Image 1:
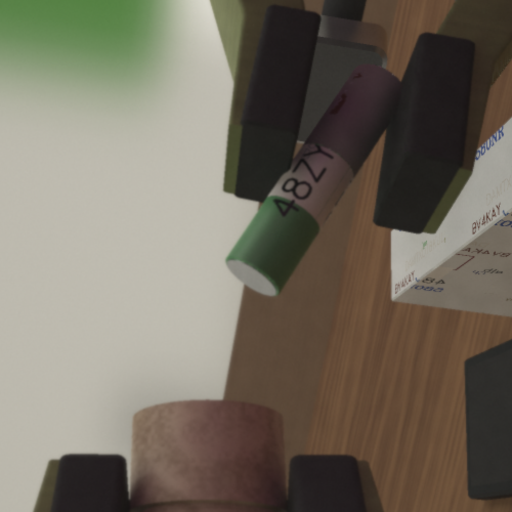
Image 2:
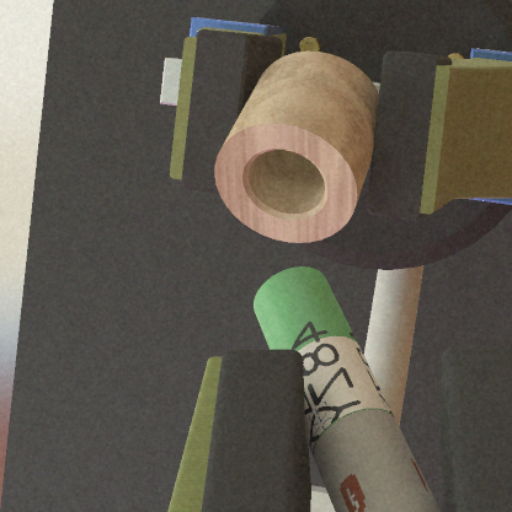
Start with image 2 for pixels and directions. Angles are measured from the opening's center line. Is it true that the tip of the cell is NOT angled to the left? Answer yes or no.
no
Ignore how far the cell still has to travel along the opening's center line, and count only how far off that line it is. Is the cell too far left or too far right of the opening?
right
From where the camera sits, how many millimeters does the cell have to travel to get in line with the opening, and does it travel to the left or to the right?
6.7 mm, to the left
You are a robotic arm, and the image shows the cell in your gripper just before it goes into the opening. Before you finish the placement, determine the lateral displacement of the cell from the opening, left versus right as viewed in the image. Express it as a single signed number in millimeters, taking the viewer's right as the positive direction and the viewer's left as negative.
+6.7 mm
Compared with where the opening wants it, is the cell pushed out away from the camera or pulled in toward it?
Pulled in
